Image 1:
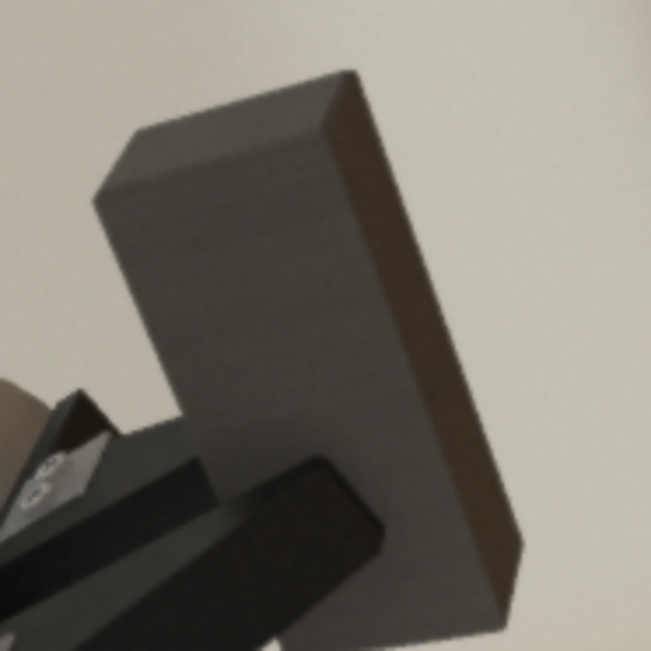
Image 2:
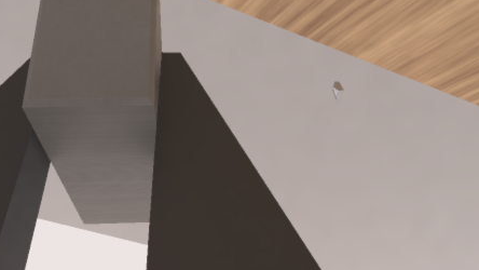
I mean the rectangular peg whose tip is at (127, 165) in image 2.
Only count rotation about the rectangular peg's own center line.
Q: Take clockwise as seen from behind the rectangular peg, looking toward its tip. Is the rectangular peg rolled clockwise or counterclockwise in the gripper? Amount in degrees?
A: 2° counterclockwise
